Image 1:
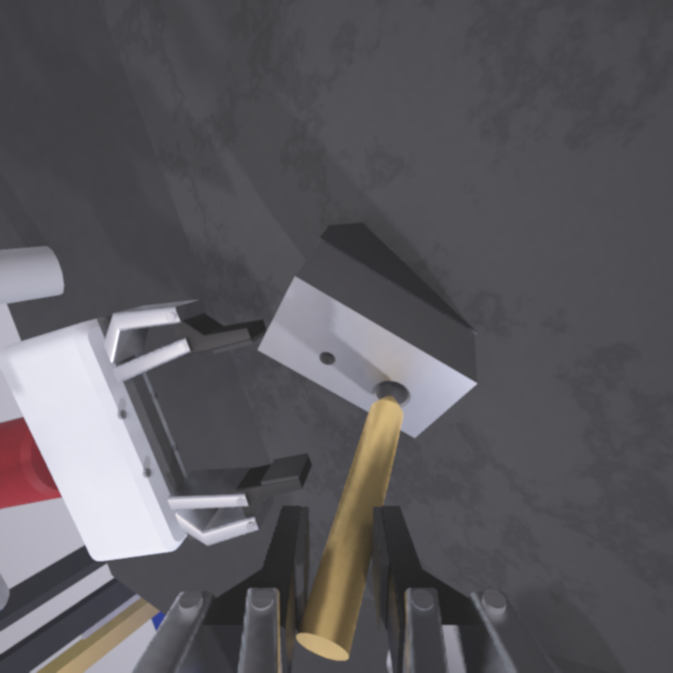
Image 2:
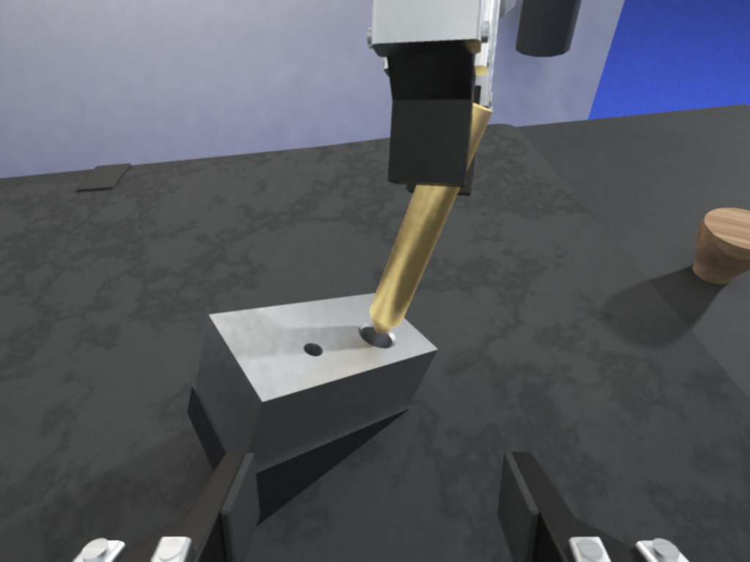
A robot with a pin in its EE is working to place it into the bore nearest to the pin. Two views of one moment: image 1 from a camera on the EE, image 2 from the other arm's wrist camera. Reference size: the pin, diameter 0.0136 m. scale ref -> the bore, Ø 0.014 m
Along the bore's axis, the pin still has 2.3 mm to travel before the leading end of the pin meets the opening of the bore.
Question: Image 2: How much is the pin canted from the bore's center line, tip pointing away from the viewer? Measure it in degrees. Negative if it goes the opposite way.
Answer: 2.8
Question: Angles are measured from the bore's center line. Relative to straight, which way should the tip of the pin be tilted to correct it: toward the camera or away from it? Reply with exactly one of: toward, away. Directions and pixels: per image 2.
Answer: toward
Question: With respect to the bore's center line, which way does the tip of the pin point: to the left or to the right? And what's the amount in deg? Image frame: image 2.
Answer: Right, 0.7 degrees
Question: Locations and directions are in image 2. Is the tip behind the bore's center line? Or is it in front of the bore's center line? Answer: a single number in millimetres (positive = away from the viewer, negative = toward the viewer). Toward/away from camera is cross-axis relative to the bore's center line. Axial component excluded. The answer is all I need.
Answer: 0.0
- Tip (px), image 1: (390, 398)
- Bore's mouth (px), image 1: (391, 395)
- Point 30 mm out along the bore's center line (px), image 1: (380, 451)
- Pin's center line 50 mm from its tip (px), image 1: (361, 504)
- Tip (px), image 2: (379, 331)
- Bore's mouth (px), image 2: (377, 335)
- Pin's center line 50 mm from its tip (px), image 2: (424, 220)
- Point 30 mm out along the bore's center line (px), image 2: (403, 272)
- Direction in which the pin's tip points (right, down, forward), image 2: [-0.30, 0.82, 0.48]
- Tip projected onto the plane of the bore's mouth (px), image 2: (377, 335)
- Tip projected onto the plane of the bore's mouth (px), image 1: (391, 395)
